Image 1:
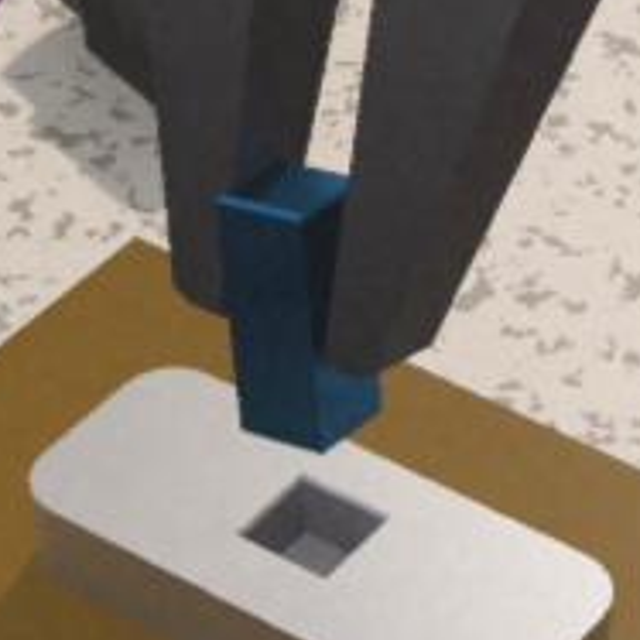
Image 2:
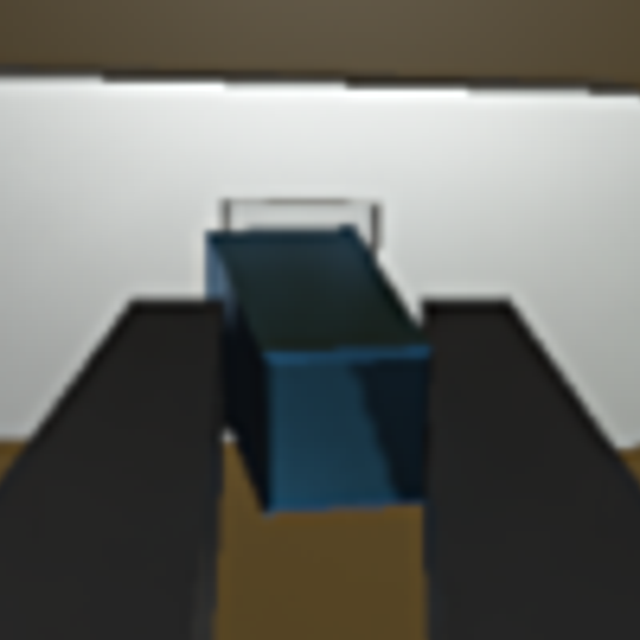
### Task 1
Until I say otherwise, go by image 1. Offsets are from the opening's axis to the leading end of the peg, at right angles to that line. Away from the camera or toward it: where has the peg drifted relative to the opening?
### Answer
Toward it
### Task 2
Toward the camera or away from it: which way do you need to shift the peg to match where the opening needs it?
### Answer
Away
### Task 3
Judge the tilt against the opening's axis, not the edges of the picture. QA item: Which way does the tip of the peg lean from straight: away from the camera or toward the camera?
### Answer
The tip leans 13° toward the camera.
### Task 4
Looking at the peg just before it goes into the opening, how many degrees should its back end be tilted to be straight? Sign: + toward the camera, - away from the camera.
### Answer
+13°
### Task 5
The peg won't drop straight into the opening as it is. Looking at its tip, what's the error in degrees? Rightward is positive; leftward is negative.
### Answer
+3°
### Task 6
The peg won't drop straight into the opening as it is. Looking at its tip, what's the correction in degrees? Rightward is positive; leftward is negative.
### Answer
-3°
